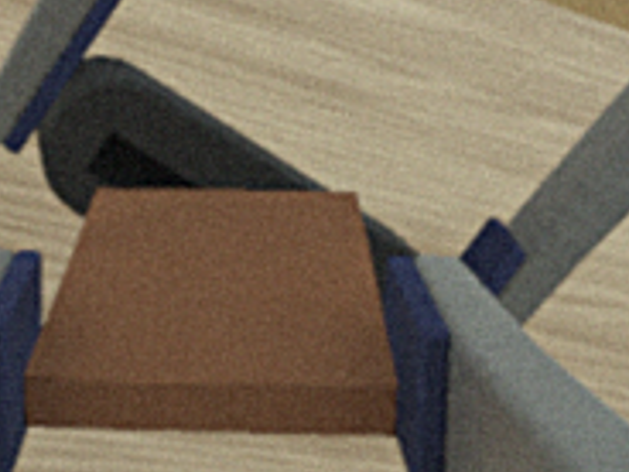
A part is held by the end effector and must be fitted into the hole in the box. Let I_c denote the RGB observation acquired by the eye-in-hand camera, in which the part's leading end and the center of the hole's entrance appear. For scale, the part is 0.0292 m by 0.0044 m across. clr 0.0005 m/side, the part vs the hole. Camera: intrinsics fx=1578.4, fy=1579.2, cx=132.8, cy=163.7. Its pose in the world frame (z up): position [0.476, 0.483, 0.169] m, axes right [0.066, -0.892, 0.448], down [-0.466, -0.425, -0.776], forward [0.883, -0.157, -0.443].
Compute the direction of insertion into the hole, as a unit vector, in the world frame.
[0.94, 0.00, -0.33]
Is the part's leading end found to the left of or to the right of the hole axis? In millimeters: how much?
Right, 1.7 mm
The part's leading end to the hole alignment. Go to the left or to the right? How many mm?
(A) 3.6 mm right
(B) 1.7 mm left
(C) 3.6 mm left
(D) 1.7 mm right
B
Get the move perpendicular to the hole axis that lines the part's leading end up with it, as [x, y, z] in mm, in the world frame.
[-0.8, 0.7, -2.3]
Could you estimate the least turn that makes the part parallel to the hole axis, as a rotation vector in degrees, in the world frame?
[2, 8, 6]
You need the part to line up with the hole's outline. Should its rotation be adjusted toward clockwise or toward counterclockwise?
It should be adjusted toward clockwise.
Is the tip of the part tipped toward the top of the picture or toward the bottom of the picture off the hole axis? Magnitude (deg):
Up, 4°
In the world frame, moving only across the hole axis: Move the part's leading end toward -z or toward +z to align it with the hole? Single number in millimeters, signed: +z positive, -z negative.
-2.3
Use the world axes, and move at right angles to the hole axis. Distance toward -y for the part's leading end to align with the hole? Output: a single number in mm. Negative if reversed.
-0.7
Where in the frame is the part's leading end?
x=226, y=208
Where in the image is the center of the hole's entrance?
x=208, y=219
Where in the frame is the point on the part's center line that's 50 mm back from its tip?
x=211, y=374
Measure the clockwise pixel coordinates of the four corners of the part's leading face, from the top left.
x=97, y=188, x=356, y=191, x=355, y=228, x=97, y=225
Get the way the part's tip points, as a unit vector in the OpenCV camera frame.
[0.08, -0.25, 0.97]
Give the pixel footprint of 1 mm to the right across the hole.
8.6
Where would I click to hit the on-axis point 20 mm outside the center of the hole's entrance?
x=234, y=261
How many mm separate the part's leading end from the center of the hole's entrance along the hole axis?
Can't tell exactly when looking along the axis: probably 0 to 6 mm. A look from the side would settle it.
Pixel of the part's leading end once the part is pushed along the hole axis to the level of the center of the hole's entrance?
x=222, y=203
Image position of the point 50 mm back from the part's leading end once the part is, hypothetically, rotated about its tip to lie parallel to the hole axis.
x=314, y=334
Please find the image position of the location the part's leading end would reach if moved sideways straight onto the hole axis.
x=211, y=224
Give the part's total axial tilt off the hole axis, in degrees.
10°
